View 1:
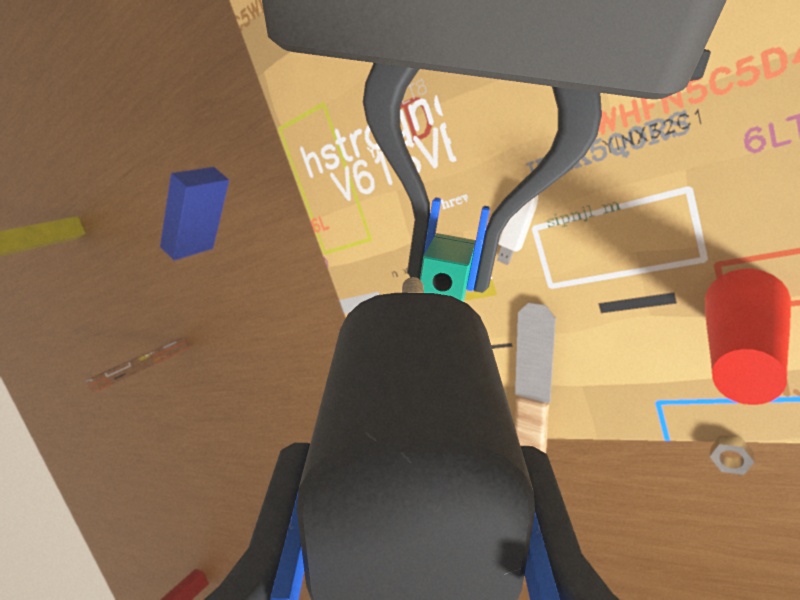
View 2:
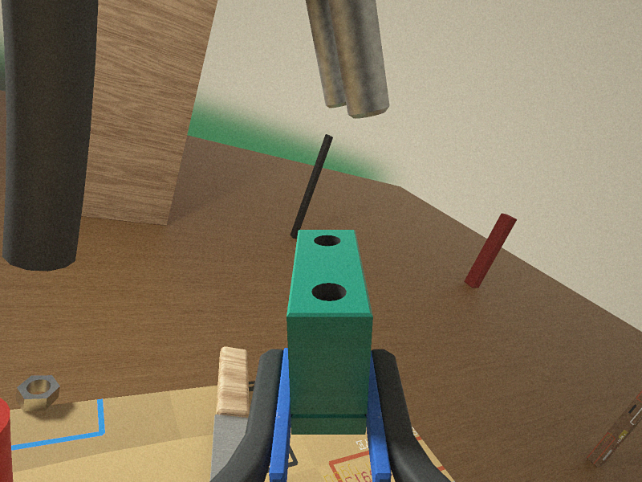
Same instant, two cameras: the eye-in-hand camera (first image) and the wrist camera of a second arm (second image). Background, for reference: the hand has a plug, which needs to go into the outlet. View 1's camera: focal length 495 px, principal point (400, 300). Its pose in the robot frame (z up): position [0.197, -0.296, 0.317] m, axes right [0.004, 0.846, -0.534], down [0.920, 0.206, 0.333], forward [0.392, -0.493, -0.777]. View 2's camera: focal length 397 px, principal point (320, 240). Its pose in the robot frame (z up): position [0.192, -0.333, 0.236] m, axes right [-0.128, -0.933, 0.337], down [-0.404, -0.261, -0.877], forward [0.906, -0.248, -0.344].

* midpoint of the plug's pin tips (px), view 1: (412, 326)
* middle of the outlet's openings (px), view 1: (436, 314)
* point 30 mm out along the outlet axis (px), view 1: (415, 372)
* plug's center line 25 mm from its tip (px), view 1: (412, 397)
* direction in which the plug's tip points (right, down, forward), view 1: [0.02, -0.43, 0.90]
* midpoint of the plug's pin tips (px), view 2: (352, 109)
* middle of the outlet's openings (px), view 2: (328, 262)
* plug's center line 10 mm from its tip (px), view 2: (337, 21)
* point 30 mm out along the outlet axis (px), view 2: (329, 74)
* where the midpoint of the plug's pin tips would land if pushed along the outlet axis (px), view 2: (346, 288)
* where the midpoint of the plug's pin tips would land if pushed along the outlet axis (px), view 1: (431, 283)

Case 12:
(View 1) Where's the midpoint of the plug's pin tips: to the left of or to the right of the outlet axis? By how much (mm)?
4 mm left

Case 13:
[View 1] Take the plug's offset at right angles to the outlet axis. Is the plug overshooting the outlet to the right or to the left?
left

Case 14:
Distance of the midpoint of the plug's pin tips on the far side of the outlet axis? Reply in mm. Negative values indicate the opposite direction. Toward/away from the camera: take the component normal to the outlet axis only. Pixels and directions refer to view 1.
-8

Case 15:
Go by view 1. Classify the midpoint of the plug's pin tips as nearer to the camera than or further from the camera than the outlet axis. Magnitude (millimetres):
8 mm nearer

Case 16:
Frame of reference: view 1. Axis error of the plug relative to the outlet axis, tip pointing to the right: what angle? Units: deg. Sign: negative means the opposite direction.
-12

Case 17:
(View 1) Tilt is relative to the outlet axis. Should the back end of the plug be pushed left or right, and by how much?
Left, 12°

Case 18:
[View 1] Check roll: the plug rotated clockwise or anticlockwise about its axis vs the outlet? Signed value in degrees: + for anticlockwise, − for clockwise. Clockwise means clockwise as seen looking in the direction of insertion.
7

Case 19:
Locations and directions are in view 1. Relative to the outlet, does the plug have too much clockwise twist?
No.
